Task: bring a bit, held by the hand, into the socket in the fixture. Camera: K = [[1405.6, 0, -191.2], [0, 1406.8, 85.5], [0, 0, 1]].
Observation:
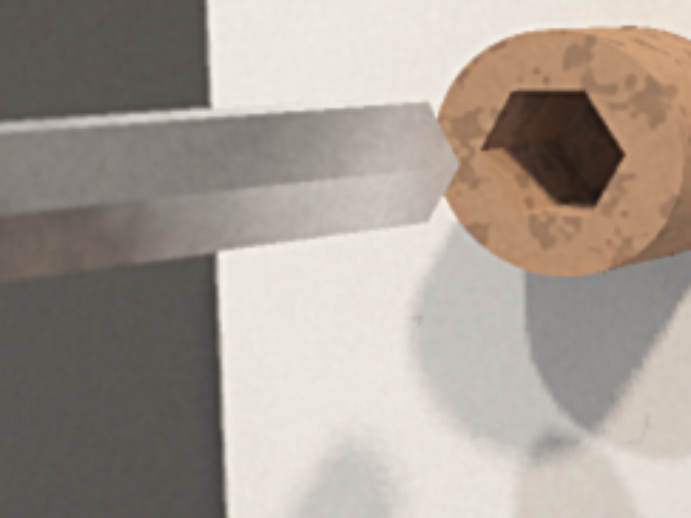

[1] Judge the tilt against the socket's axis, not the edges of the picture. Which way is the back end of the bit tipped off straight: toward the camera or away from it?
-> The back end is tipped away from the camera.

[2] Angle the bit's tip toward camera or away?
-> away

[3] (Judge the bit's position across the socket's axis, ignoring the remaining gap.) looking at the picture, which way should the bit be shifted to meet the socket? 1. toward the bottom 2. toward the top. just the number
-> 1

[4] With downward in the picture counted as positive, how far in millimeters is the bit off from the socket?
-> -0.9 mm

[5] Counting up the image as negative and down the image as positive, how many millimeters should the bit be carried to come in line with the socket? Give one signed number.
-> +0.9 mm

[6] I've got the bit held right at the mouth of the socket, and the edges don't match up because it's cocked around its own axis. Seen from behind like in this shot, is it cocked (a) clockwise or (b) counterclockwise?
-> a

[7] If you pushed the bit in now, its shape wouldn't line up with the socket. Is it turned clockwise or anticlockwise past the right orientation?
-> It's turned clockwise past it.

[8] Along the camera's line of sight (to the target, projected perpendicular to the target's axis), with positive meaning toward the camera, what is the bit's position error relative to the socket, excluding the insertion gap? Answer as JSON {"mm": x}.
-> {"mm": -5.4}

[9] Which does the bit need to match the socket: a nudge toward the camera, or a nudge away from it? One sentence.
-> It needs a nudge toward the camera.
